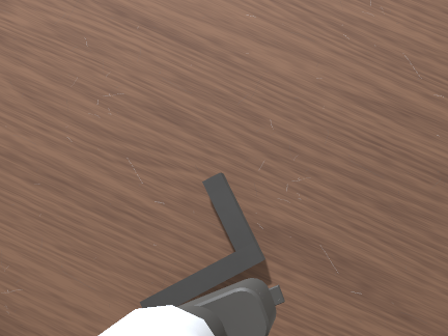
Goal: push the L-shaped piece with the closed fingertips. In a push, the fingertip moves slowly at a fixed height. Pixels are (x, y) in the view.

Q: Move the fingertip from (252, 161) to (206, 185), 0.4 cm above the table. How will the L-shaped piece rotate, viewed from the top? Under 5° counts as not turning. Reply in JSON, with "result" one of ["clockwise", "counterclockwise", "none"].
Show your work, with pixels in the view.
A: In the view, it goes mostly left.
The center of mass is at (213, 253).
The push's line passes above the center of mass.
Pushing left, above the center of mass, turns it counterclockwise.
Answer: {"result": "counterclockwise"}
